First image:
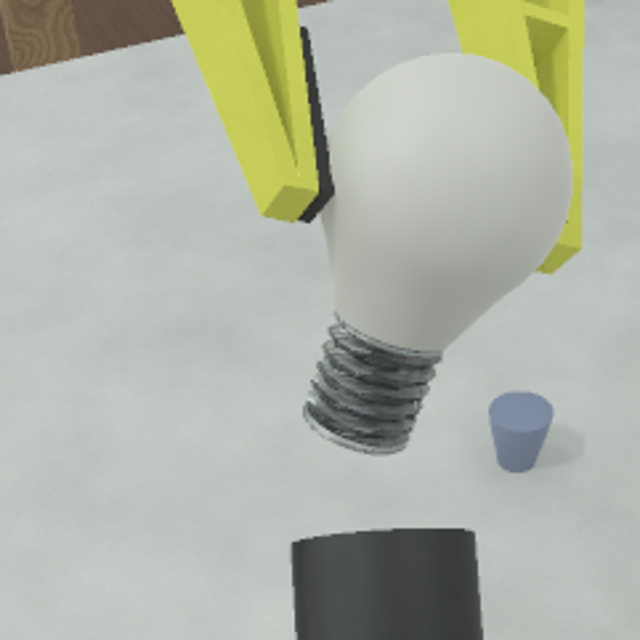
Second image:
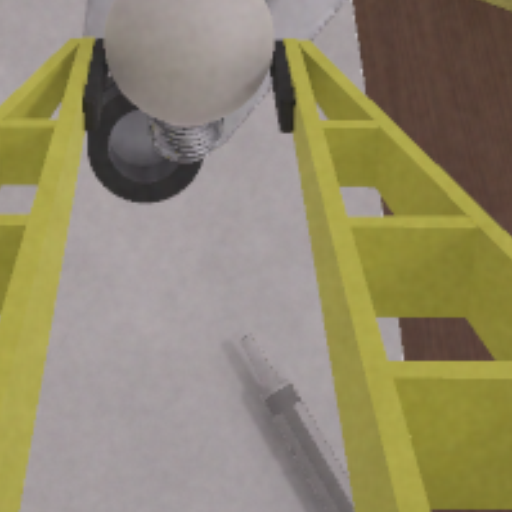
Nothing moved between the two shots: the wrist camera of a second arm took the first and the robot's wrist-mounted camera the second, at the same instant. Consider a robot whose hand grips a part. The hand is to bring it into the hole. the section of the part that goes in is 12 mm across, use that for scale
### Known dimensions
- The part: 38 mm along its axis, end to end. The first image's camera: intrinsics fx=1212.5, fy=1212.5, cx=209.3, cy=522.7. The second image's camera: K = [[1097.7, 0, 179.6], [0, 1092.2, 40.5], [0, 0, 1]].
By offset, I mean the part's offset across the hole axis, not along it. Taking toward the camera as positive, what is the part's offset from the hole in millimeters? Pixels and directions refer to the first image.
7 mm
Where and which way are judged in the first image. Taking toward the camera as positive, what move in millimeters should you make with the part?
-7 mm
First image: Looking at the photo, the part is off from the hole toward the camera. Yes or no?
Yes
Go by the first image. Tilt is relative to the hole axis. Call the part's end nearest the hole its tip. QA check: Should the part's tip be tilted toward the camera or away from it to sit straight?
The tip should be tilted 35° toward the camera.
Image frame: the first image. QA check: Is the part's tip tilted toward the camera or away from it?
The tip is tilted 35° away from the camera.
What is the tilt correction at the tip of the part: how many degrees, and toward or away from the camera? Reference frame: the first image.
35° toward the camera
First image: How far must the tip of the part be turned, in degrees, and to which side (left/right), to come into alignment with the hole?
22 degrees, right
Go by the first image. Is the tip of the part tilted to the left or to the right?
The tip is tilted to the left.
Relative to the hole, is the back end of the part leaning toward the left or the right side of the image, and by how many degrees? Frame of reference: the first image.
Toward the right side, 22 degrees
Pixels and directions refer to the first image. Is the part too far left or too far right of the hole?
left
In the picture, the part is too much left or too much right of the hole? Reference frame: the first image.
Too much left
